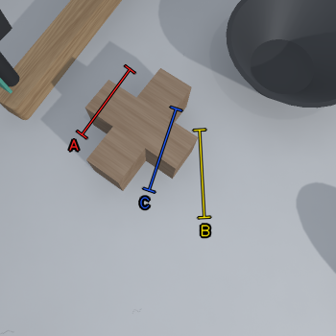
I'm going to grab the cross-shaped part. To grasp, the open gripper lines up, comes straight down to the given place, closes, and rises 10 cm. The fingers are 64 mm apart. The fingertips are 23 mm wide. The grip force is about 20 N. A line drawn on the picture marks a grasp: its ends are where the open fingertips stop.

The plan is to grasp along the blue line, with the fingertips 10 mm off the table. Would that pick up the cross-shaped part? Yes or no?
No
